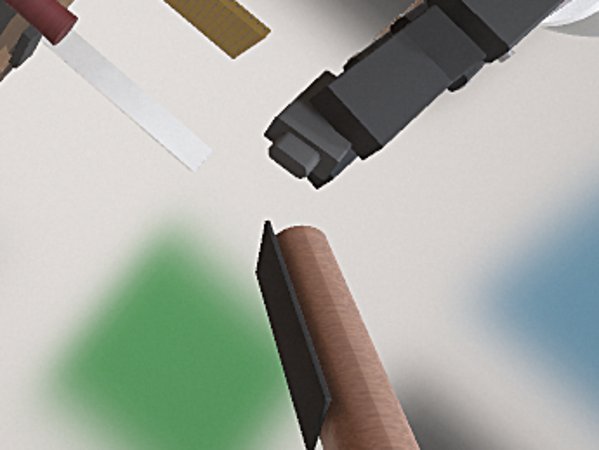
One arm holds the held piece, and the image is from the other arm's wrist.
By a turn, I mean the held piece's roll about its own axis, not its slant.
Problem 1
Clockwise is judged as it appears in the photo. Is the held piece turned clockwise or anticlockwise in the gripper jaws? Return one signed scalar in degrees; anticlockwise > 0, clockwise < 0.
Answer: 13
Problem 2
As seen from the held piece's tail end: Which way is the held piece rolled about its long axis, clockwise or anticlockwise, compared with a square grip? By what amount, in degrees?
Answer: Clockwise, 13°
